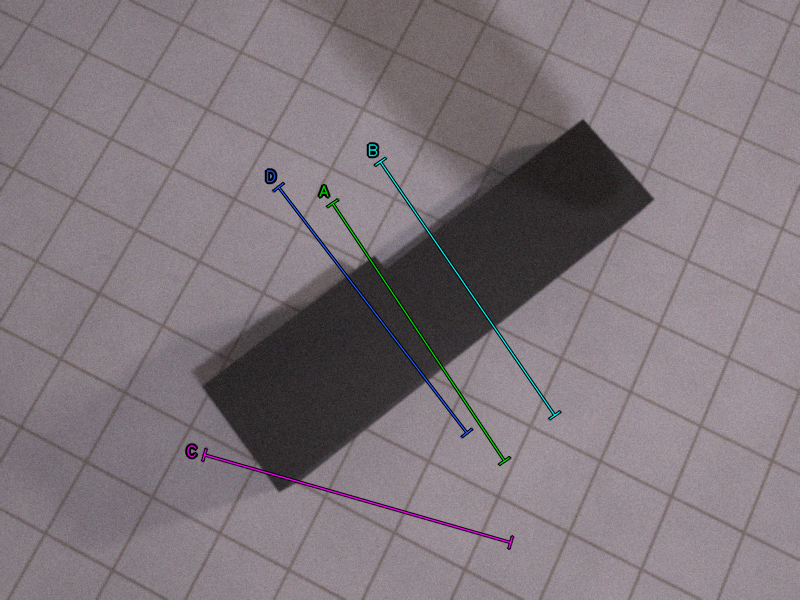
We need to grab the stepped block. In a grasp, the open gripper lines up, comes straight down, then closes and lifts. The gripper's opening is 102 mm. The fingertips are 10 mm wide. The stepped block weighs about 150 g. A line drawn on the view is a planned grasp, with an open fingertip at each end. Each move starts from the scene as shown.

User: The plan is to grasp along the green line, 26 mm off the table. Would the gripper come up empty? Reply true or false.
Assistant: false

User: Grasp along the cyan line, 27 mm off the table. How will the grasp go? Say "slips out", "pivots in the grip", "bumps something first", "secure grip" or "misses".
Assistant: misses

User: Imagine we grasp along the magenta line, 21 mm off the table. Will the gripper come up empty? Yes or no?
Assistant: Yes
